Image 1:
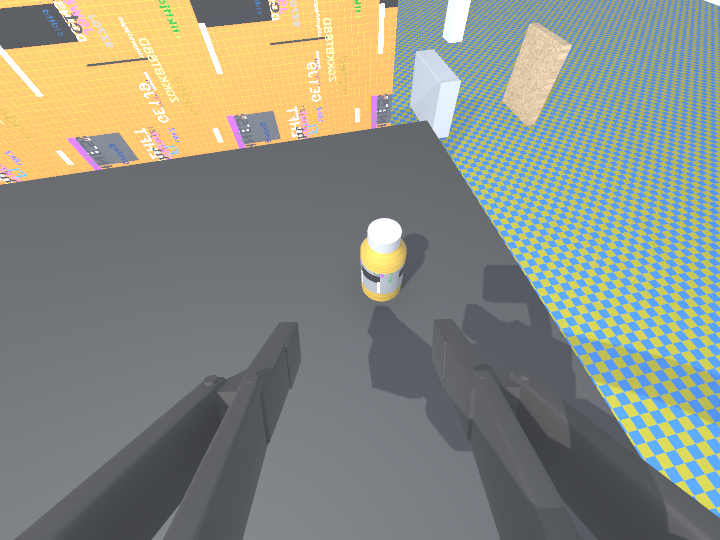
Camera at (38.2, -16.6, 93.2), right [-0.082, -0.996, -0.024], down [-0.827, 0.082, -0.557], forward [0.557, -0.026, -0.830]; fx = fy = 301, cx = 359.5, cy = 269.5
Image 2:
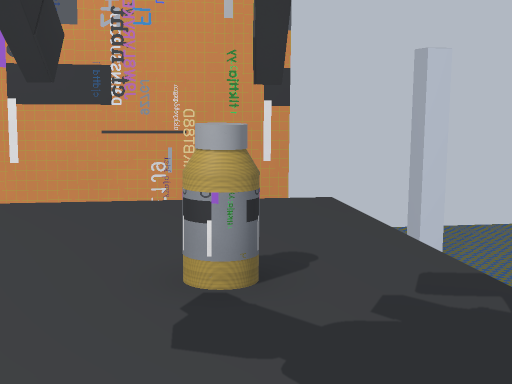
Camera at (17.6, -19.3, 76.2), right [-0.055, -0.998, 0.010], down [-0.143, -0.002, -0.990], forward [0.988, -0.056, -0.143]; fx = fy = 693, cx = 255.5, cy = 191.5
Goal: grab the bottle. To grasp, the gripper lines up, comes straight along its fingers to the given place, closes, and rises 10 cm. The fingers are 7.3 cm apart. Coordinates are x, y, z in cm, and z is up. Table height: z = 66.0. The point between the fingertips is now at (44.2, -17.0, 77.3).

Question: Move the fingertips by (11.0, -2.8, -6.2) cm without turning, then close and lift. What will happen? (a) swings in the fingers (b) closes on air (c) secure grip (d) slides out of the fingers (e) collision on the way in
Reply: c

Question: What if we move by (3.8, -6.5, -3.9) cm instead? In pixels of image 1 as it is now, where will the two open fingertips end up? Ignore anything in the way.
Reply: (400, 303) and (500, 301)

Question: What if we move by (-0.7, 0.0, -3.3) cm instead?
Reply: (309, 370) and (425, 368)

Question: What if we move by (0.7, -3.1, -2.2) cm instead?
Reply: (355, 340) and (472, 338)

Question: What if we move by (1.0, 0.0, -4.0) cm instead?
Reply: (311, 349) and (418, 347)
